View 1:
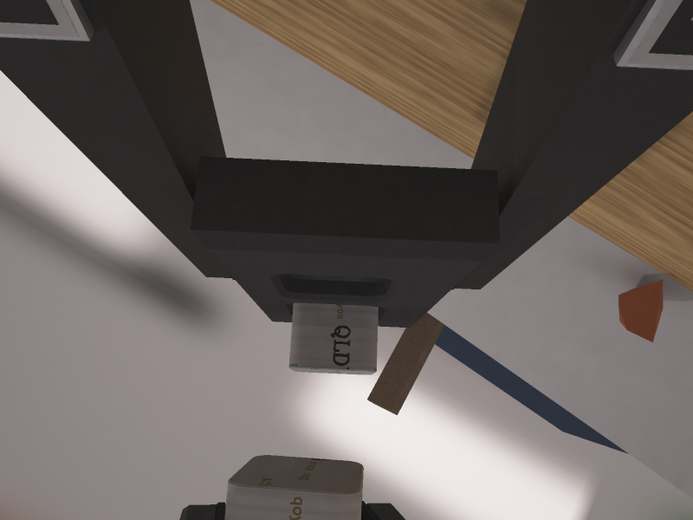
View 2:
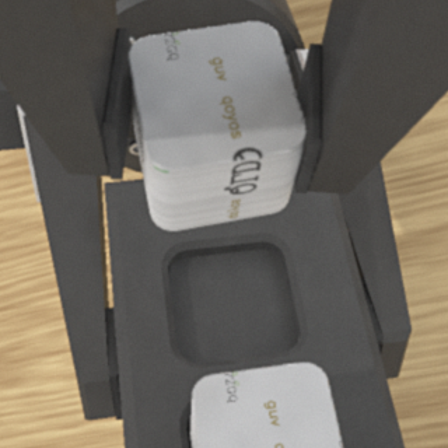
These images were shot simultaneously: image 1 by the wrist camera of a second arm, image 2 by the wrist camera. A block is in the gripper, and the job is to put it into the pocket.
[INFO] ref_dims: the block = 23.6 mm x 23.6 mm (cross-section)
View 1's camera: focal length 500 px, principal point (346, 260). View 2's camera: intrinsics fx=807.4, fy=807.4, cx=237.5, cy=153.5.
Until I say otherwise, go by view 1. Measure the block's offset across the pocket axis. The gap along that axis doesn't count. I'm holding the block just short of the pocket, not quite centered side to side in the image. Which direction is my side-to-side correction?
Rightward.
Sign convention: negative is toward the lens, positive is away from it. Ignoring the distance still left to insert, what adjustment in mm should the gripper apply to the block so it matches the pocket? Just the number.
8.8
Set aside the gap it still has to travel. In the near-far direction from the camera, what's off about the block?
It's too near the camera.
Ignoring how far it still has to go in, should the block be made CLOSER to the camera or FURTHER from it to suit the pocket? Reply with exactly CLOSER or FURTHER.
FURTHER
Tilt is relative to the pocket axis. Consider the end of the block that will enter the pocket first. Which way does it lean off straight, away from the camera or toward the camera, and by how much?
Toward the camera, 5.8°
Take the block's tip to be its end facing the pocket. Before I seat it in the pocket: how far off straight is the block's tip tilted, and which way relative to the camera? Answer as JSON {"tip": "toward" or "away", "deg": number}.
{"tip": "toward", "deg": 5.8}
